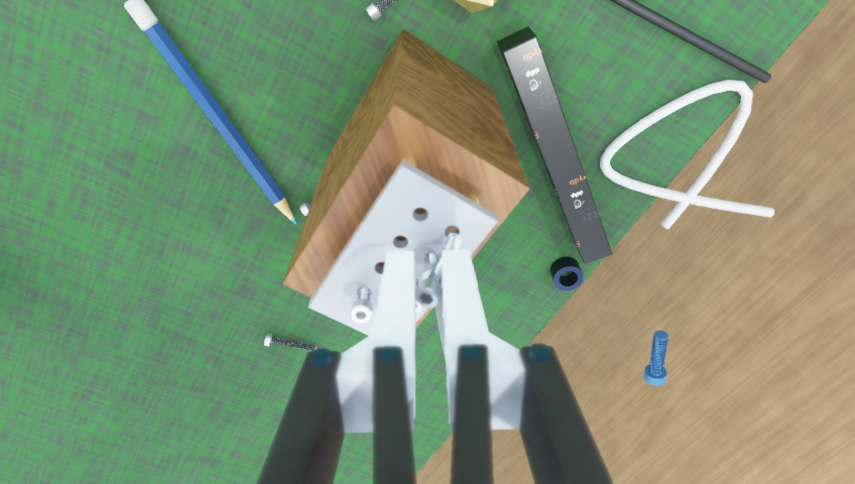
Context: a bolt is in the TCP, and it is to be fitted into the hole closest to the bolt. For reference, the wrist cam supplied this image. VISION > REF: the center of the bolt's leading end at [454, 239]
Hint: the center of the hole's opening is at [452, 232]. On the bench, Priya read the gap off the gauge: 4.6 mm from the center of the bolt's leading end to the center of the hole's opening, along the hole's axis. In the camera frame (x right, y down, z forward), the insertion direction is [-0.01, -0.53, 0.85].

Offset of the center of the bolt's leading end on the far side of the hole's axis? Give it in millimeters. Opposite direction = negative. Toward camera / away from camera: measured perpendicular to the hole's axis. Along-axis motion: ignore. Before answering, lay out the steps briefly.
Leading end at [454, 239], hole at [452, 232]
Gap along the axis ≈ 4.6 mm
Pushed straight in, it lands at [453, 232]
Its miss has a component of 0.3 px further from the camera
Scale that way ≈ 2.51 px/mm
Offset = 0.3 / 2.51 = 0.1 mm
Answer: 0.1
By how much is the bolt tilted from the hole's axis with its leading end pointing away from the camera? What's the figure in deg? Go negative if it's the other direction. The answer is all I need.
-1
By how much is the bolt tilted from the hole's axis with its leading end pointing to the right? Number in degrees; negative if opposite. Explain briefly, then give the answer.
Leading end at [454, 239]
30 mm back along its center line: [428, 293]
If it were straight, that would be at [460, 292]
The difference has a component of 31.3 px to the left
At about 3.41 px/mm, that's 31.3 / 3.41 = 9.2 mm
Its back end leans asin(9.2 / 30) = 18° that way, so its leading end points to the right
Answer: 18
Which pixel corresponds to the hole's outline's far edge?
[452, 238]
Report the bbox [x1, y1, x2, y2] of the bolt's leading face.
[447, 233, 461, 245]
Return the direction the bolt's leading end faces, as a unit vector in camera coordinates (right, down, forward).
[0.29, -0.55, 0.78]
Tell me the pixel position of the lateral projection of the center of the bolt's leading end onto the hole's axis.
[452, 238]
